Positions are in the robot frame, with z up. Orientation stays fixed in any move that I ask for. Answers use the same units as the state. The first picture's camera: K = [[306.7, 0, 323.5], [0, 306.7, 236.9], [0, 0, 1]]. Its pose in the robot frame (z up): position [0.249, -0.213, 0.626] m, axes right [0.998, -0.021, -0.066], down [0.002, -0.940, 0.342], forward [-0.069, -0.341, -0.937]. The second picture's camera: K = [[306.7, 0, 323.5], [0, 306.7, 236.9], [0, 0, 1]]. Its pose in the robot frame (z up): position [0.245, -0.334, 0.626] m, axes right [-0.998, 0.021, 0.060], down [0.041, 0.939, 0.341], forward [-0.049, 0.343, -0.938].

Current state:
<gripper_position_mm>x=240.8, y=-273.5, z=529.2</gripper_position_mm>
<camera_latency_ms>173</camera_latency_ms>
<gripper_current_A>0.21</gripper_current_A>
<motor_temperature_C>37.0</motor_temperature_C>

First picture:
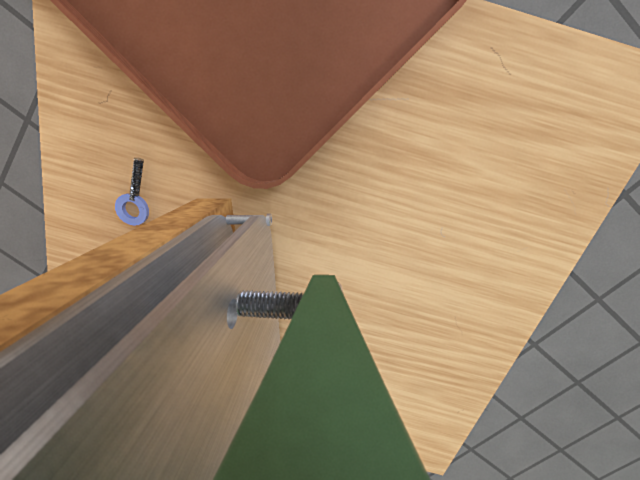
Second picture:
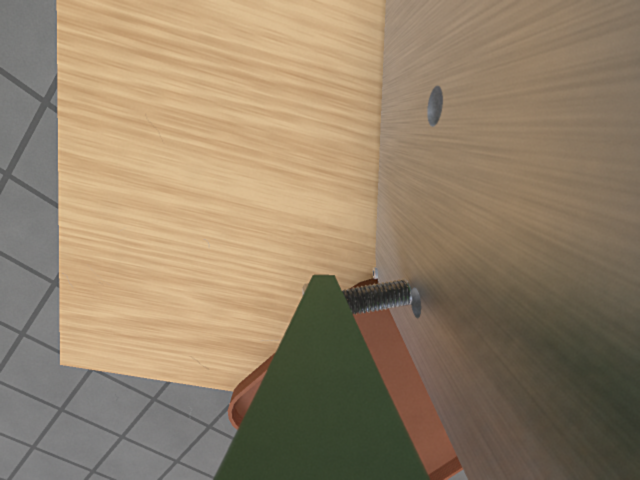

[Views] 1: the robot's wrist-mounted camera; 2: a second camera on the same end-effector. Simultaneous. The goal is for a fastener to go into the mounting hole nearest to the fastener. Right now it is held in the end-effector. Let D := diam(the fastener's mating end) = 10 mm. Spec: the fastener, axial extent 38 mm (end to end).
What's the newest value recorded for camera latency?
173 ms
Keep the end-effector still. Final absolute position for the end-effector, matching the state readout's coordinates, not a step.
x=240.8, y=-273.5, z=529.2
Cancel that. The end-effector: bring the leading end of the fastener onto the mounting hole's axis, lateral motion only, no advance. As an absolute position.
x=240.8, y=-273.2, z=536.4
